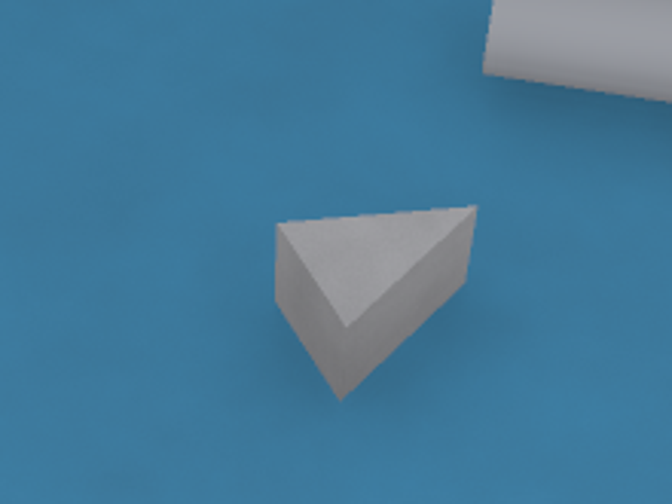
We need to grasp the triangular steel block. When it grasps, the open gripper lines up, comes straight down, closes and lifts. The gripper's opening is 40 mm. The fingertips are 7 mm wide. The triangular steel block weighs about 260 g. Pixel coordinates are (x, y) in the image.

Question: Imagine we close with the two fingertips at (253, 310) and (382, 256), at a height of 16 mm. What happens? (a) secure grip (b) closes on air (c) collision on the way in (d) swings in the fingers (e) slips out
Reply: c
